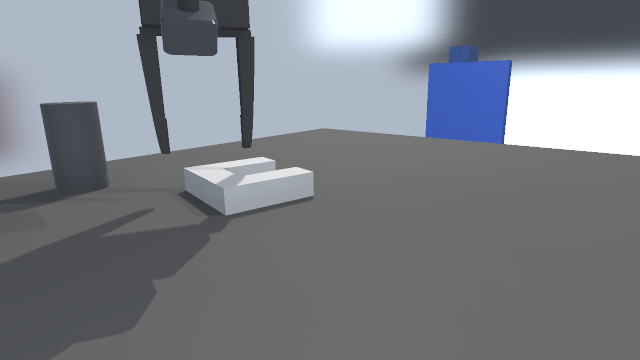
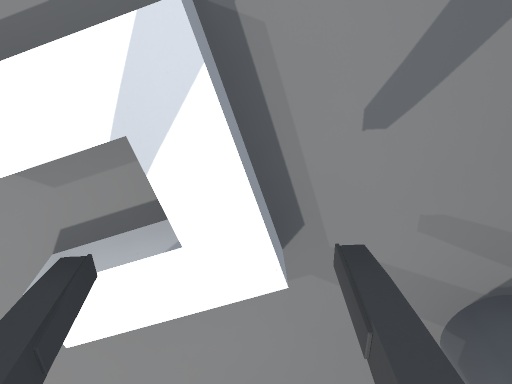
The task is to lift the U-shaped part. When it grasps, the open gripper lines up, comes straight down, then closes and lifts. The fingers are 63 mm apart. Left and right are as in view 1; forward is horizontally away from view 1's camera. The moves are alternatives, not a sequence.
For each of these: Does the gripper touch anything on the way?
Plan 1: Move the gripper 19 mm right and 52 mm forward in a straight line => No.
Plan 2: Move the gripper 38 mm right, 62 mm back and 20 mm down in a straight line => No.
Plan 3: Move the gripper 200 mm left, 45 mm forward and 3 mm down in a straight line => Yes.
